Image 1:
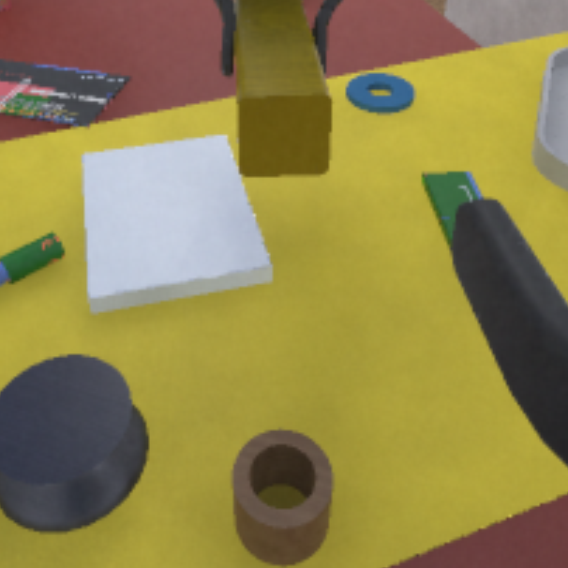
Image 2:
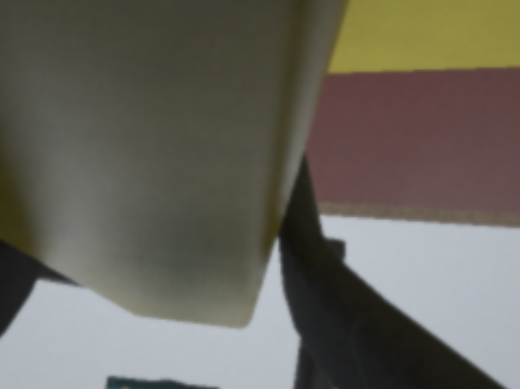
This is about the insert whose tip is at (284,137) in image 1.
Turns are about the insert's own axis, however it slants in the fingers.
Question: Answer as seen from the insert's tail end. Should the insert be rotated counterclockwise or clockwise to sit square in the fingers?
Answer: counterclockwise

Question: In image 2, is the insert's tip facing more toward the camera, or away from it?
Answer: away

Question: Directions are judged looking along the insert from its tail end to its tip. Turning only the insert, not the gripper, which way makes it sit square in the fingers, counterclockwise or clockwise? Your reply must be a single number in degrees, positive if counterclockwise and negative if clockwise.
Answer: 6.6
